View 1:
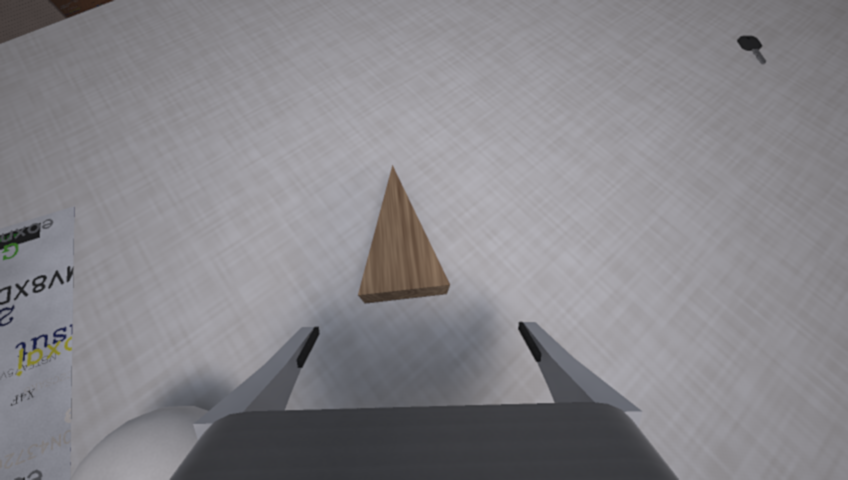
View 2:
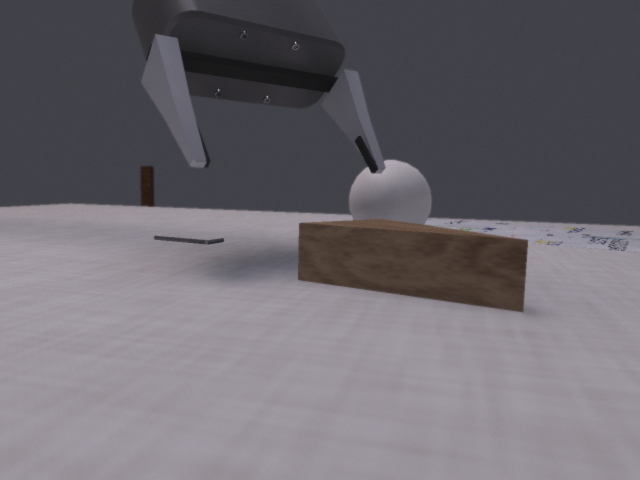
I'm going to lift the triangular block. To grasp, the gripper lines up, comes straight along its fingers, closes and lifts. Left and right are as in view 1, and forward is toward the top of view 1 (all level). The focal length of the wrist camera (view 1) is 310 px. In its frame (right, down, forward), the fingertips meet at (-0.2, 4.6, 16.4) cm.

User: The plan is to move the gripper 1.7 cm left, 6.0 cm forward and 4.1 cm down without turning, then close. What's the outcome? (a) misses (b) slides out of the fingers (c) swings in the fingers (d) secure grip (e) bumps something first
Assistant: d

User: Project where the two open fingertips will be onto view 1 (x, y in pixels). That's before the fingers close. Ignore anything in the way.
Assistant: (324, 250) and (468, 247)

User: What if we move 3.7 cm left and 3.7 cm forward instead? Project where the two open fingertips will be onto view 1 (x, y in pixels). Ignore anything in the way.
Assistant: (263, 262) and (446, 258)

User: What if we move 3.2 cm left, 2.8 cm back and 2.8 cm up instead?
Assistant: (211, 391) and (468, 384)

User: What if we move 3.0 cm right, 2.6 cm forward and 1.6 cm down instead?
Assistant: (382, 288) and (553, 284)

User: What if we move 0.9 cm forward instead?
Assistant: (321, 313) and (516, 308)
